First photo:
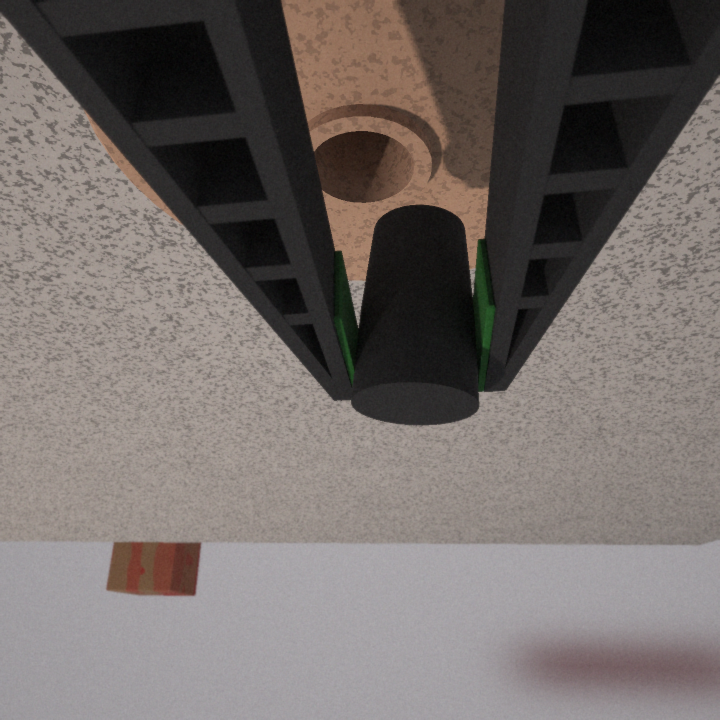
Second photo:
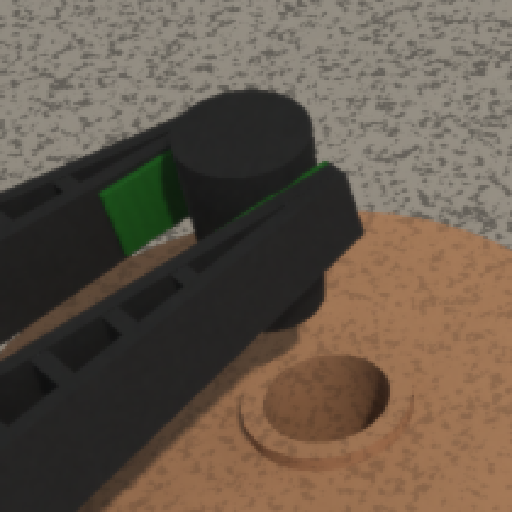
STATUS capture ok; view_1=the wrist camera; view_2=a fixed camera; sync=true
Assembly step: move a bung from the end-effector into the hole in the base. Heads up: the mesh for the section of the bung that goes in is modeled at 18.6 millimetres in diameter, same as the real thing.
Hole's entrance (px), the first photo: (361, 169)
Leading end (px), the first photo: (419, 233)
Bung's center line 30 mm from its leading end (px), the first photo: (414, 393)
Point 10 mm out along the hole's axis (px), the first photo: (361, 213)
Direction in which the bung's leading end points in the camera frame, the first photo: [0.06, -0.92, 0.40]
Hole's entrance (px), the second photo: (327, 397)
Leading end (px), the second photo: (272, 295)
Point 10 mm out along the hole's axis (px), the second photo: (317, 350)
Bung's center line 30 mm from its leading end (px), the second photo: (243, 143)
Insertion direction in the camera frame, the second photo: [0.00, 0.74, 0.68]
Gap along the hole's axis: 15 mm
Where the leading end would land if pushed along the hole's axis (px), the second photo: (288, 364)
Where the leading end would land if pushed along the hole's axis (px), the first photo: (417, 166)

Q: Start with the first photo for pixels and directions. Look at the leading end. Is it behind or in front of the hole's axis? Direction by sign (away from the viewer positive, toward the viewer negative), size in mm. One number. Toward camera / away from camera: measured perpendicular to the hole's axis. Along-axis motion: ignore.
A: 0

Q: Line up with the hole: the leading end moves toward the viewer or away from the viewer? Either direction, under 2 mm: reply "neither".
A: neither

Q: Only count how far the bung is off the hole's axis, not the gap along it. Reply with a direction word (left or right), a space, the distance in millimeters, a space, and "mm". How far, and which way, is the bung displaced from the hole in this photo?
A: right 10 mm

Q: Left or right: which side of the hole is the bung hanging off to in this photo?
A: right

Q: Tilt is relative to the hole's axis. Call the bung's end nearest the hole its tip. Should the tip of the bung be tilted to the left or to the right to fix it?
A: The tip should be tilted to the left.

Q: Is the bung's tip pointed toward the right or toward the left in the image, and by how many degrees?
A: Toward the right, 3°
